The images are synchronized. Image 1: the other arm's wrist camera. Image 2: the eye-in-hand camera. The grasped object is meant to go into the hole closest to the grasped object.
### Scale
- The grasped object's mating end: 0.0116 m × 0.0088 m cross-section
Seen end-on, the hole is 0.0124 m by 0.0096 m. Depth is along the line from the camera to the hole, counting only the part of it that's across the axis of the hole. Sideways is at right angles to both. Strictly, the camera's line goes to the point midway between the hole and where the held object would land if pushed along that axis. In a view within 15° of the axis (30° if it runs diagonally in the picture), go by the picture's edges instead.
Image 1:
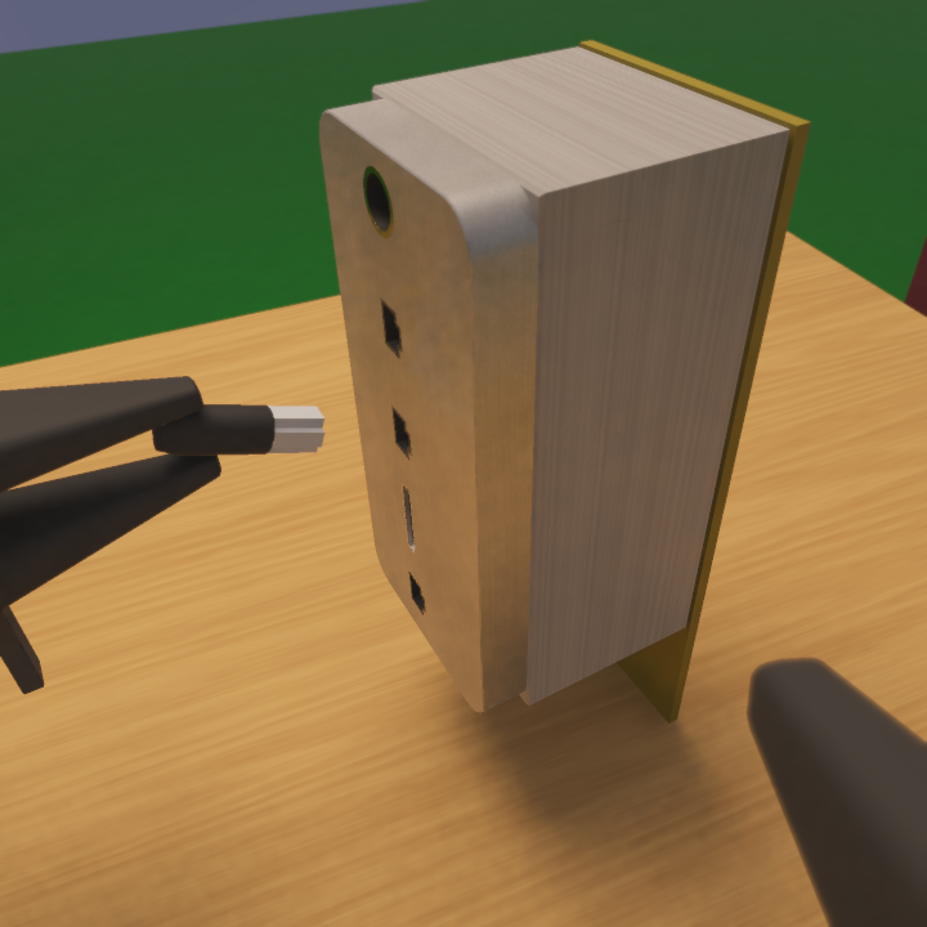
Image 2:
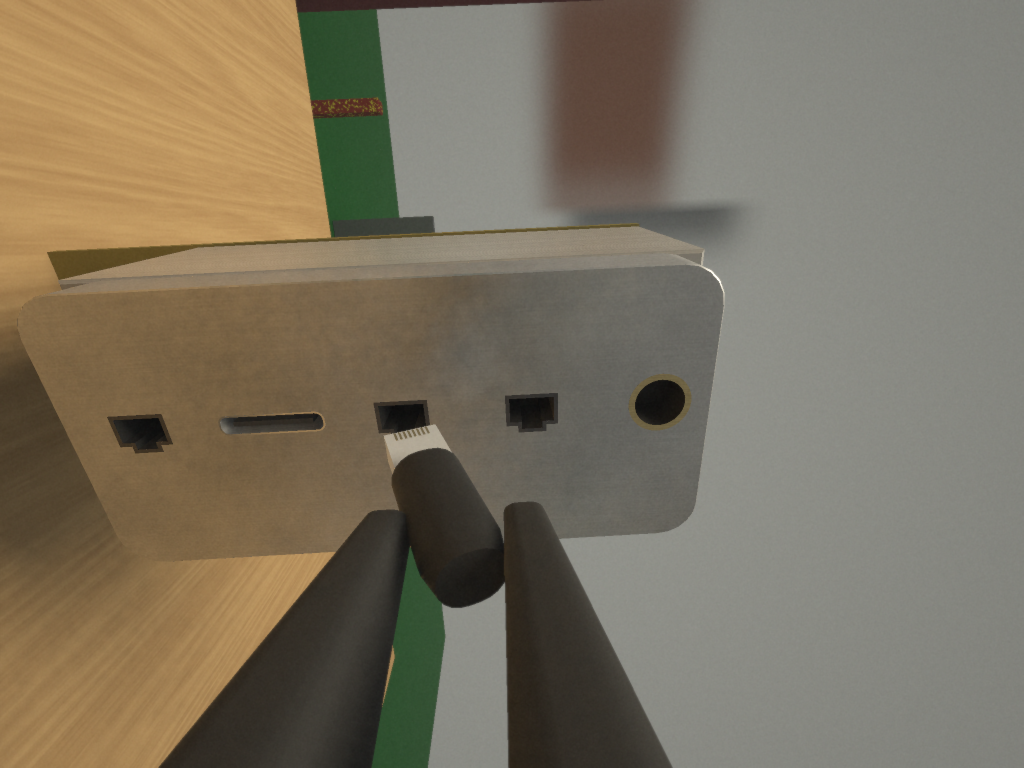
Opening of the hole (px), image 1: (400, 432)
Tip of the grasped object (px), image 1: (317, 429)
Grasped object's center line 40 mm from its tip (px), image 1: (176, 429)
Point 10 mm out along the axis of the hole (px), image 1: (370, 443)
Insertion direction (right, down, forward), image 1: [0.88, -0.33, 0.35]
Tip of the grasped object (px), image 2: (411, 442)
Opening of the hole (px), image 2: (402, 416)
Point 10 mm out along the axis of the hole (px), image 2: (395, 434)
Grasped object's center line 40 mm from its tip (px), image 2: (463, 556)
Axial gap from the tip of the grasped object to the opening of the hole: 23.6 mm
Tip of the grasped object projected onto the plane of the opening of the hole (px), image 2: (425, 397)
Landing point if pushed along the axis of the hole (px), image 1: (391, 404)
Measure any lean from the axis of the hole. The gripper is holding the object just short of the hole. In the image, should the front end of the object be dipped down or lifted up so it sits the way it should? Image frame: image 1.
up
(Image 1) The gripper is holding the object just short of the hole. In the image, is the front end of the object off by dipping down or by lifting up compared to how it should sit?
down
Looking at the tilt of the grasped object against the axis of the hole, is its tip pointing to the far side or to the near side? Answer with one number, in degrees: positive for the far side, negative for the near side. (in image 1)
12
